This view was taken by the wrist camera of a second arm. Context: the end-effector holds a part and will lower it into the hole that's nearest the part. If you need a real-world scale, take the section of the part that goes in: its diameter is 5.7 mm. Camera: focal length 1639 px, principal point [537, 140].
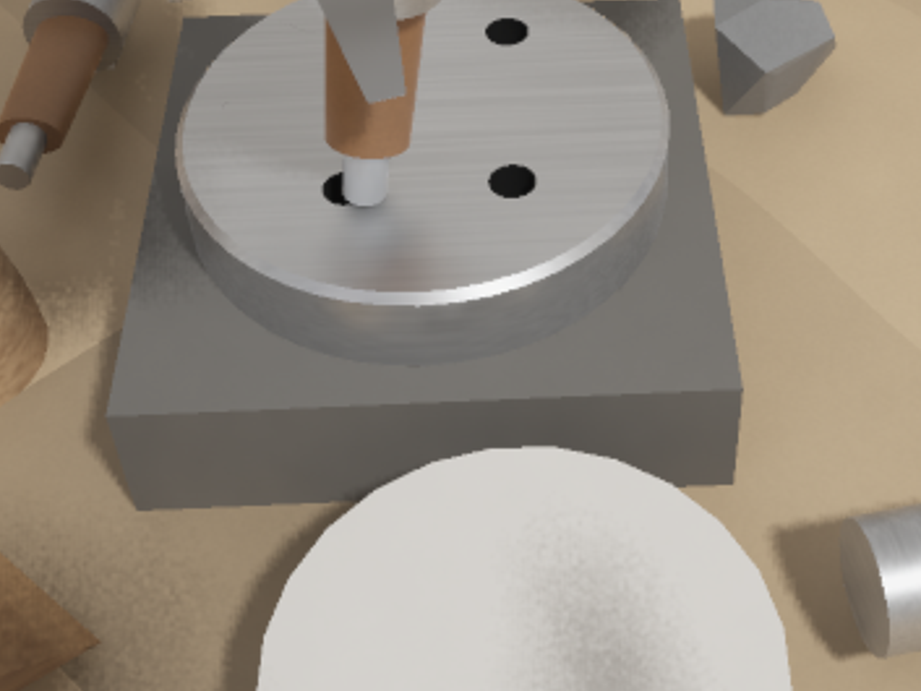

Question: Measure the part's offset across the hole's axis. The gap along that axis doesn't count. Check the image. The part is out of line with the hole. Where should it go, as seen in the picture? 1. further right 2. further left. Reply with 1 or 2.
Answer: 2
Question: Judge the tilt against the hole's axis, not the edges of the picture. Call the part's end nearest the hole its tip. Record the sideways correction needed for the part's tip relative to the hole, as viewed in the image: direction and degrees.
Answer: Right, 8°
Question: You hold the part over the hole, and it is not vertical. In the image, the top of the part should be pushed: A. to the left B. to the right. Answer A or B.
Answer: A
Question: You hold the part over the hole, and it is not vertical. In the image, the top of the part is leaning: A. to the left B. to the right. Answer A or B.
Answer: B
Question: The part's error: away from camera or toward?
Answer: Toward the camera.
